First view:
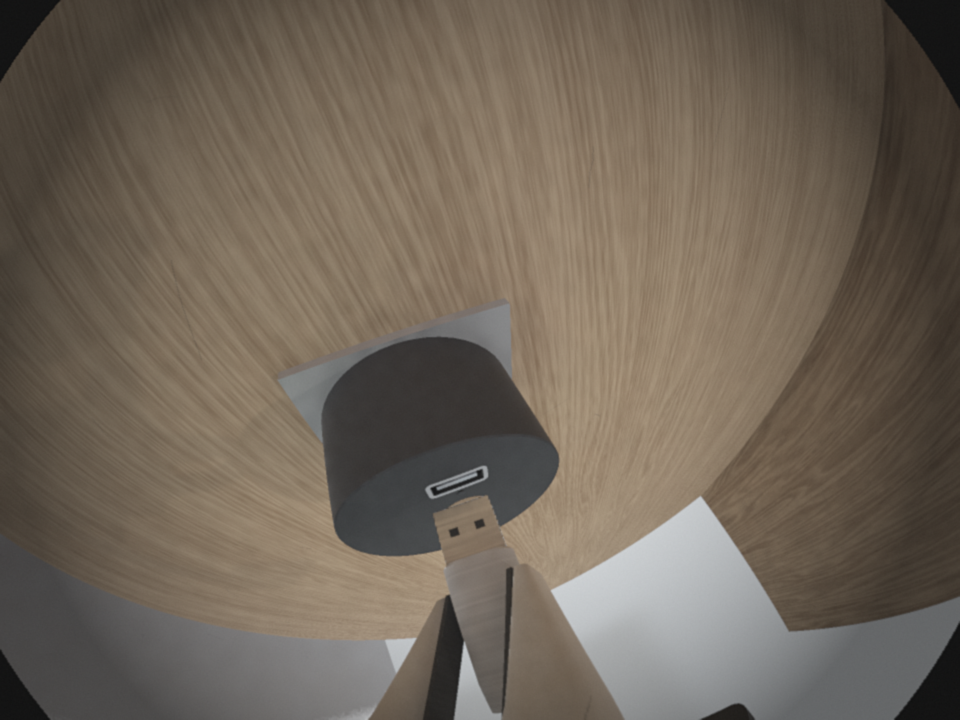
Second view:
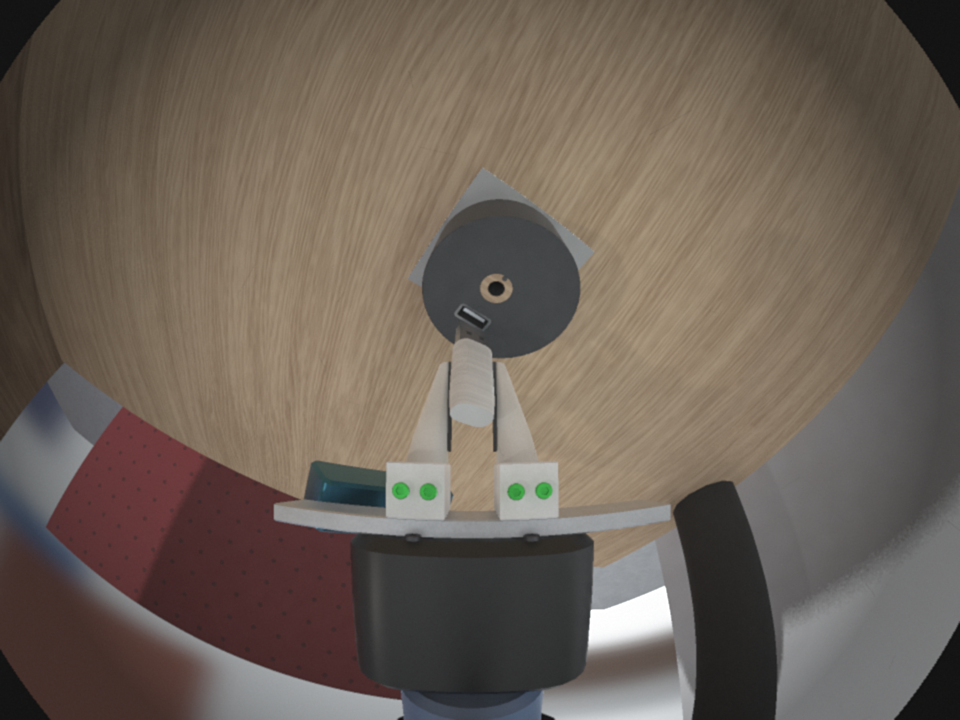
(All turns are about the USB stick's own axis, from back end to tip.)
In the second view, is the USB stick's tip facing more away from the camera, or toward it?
away
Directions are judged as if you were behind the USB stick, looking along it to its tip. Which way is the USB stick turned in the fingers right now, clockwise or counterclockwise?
clockwise
